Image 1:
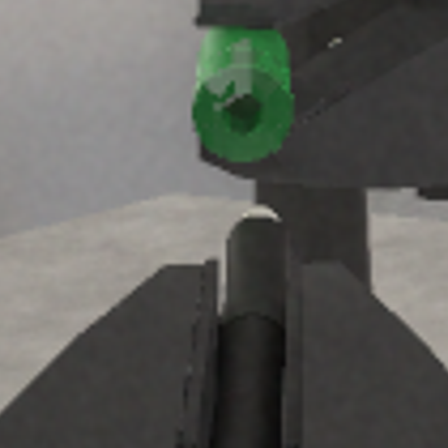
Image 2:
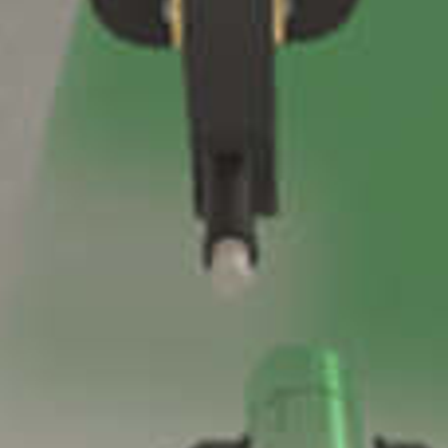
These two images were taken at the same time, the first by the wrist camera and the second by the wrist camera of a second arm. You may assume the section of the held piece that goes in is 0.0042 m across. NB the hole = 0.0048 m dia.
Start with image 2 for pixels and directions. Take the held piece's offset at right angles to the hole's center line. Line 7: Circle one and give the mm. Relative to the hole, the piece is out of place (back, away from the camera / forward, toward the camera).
Forward, toward the camera, 2.2 mm

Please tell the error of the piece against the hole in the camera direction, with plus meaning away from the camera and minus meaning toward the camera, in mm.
-2.2 mm

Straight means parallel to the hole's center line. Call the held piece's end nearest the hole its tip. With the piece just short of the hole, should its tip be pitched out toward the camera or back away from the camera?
Back away from the camera

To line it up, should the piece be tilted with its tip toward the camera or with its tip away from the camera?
Tilt it 2° with its tip away from the camera.

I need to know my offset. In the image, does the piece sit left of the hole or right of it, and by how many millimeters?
Left of it, 7.1 mm
